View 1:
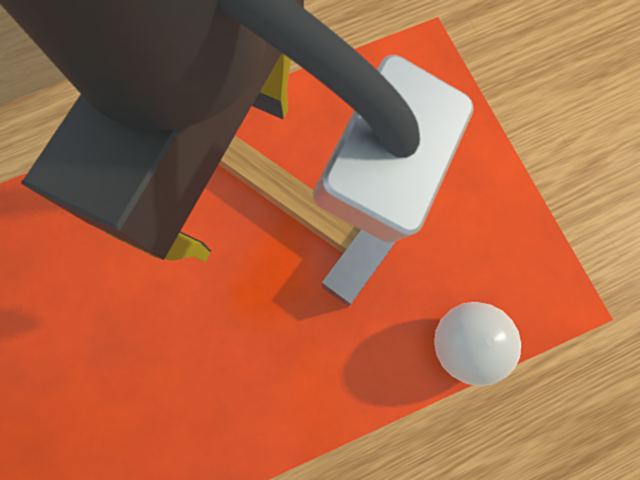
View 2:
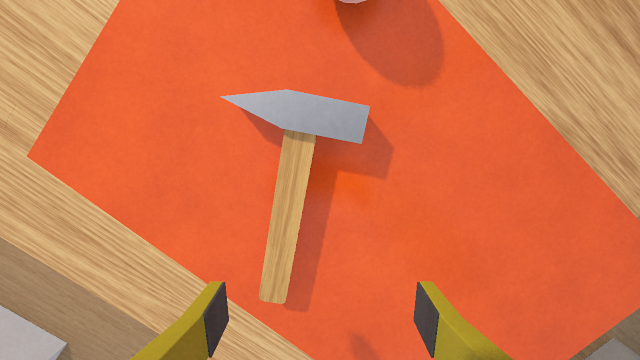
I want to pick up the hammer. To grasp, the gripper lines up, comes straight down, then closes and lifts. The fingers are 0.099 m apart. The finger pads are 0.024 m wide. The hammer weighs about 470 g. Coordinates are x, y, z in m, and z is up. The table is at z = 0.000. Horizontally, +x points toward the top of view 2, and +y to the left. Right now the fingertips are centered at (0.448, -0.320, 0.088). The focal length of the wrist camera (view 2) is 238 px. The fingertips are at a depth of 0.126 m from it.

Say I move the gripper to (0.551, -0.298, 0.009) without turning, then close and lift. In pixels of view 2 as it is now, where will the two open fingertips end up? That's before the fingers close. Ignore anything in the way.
(226, 110) and (356, 109)

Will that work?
No

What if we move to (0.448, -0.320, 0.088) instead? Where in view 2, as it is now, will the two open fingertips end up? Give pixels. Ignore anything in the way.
(227, 301) and (414, 301)

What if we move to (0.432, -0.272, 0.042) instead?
(187, 276) and (323, 276)

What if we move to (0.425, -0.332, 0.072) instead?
(260, 316) and (421, 316)

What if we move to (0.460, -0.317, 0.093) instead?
(215, 287) and (414, 287)
